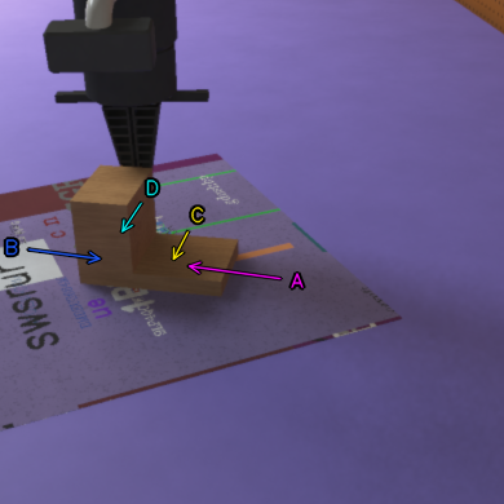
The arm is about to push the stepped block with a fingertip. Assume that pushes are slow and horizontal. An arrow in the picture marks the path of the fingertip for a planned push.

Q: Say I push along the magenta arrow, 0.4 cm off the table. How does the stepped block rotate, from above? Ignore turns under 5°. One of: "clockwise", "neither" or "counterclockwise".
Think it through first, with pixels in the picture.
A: The push goes from (280, 278) to (189, 266).
In the picture, it goes mostly left.
The center of mass is at (132, 233). Projected to the push's height, it's at (134, 260).
The push's line passes through the center of mass.
Pushing left, through the center of mass, slides it with almost no turn.
Answer: neither
